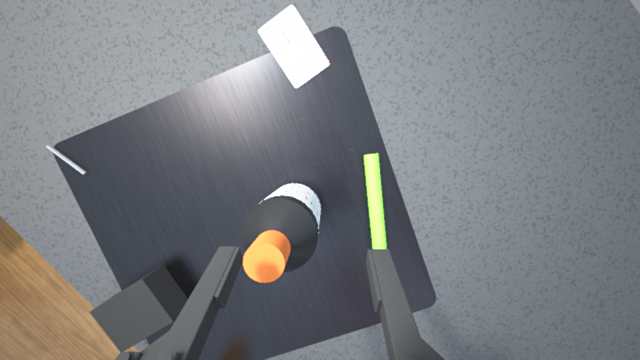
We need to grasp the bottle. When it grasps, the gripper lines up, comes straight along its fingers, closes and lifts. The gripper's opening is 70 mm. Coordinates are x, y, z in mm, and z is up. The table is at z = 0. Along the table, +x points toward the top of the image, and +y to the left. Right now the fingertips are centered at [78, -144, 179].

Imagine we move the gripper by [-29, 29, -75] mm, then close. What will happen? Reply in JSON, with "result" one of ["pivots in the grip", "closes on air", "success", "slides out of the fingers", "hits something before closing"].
{"result": "success"}

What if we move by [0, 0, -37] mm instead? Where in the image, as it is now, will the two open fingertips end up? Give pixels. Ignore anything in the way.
[261, 230] and [357, 231]

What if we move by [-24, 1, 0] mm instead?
[241, 292] and [363, 294]

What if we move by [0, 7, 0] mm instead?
[229, 252] and [353, 255]

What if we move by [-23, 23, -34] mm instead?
[230, 261] and [325, 263]
